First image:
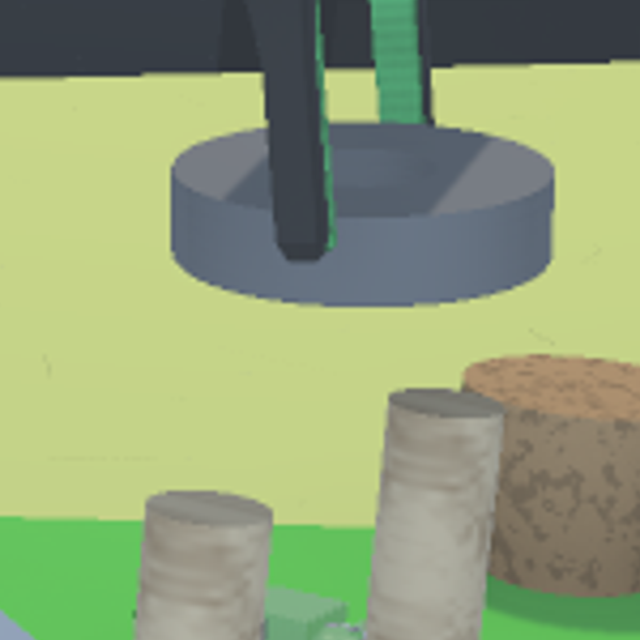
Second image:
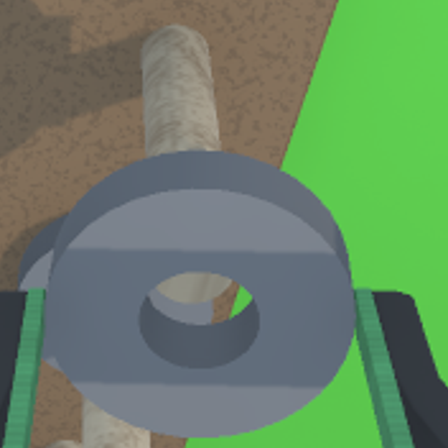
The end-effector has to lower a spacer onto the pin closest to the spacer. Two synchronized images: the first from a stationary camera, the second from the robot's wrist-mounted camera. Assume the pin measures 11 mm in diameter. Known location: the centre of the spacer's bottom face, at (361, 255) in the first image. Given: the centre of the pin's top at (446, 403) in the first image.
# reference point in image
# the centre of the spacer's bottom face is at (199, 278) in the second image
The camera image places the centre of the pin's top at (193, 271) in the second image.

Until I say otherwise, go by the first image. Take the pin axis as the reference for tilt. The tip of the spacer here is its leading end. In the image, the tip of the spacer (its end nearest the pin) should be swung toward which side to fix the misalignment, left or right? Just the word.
left
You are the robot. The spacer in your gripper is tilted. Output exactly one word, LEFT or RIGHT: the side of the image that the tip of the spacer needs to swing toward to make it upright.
LEFT
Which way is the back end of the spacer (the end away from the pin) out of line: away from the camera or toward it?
Toward it
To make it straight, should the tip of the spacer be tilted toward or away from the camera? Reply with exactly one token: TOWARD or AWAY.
TOWARD
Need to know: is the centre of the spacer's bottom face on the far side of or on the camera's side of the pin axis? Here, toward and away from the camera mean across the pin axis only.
far side
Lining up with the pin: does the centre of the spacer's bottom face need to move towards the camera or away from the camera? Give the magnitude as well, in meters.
towards, 0.002 m
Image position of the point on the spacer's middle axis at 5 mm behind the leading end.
(362, 203)
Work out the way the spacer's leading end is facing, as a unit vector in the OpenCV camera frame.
[0.00, 0.94, 0.35]
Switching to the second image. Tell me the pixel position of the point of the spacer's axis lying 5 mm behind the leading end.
(199, 303)
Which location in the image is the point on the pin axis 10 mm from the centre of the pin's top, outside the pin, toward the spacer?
(197, 322)
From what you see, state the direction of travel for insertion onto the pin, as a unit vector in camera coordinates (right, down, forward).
[-0.03, -0.63, 0.77]
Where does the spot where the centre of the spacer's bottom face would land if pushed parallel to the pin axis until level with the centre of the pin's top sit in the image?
(194, 213)
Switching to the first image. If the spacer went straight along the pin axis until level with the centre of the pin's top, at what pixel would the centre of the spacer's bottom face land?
(348, 388)
